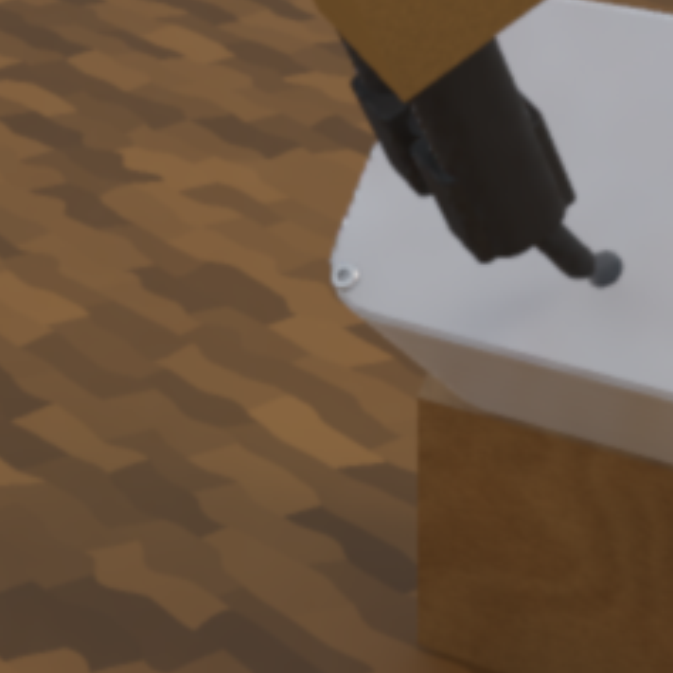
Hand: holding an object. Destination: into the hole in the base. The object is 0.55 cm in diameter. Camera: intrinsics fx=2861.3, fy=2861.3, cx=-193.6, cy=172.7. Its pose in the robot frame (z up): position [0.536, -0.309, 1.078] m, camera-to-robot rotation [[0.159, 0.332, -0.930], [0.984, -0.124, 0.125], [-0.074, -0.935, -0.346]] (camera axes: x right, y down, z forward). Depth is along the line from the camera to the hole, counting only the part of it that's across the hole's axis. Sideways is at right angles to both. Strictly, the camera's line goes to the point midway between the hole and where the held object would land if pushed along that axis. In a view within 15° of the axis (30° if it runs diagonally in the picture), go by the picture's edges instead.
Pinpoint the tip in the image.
(586,270)
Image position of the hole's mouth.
(603,269)
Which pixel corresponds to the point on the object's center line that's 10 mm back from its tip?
(561,246)
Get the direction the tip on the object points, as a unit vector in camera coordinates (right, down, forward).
[0.58, 0.39, 0.72]
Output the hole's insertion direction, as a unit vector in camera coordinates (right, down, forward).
[0.58, 0.39, 0.72]
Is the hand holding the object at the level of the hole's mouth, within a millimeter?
No
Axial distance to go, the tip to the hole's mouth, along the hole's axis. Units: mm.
3 mm
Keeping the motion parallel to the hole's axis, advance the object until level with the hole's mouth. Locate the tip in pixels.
(593,277)
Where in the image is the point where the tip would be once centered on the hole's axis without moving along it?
(596,262)
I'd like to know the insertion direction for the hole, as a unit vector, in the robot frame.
[-0.45, 0.61, -0.65]
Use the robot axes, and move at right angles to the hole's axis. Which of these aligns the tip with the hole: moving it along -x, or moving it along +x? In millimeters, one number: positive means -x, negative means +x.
0
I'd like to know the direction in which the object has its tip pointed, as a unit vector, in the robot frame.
[-0.45, 0.61, -0.65]
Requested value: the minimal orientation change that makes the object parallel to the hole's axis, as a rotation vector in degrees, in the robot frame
[0, 0, 0]
